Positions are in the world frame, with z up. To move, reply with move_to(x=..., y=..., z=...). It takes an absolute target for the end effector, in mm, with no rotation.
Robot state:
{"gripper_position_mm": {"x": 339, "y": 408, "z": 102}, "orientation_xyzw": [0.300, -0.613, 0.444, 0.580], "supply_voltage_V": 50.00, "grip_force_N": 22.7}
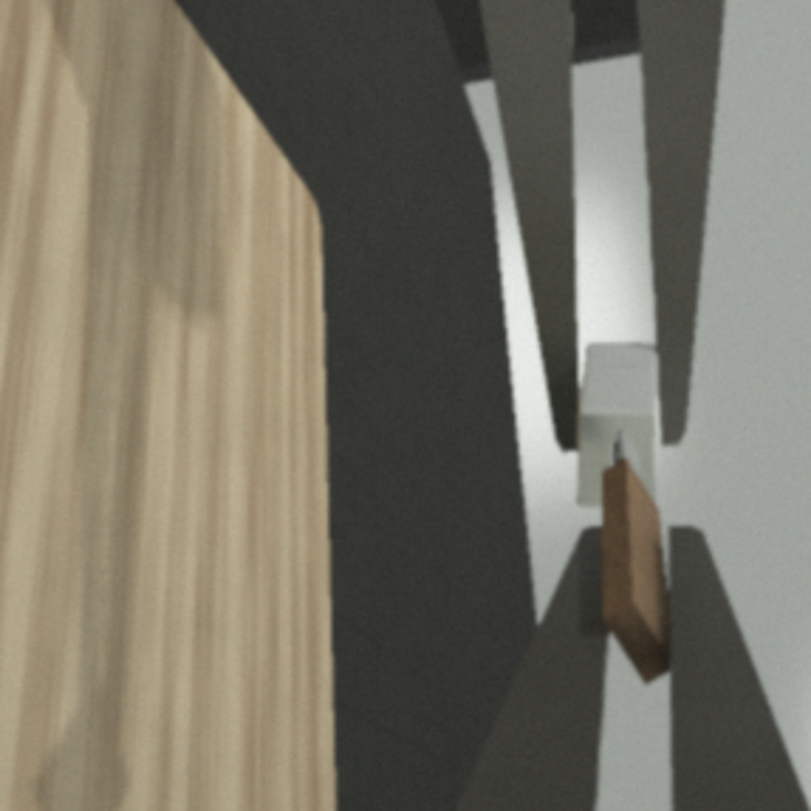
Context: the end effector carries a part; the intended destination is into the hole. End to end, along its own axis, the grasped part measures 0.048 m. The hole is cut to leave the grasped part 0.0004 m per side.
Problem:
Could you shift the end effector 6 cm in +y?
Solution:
move_to(x=339, y=468, z=102)
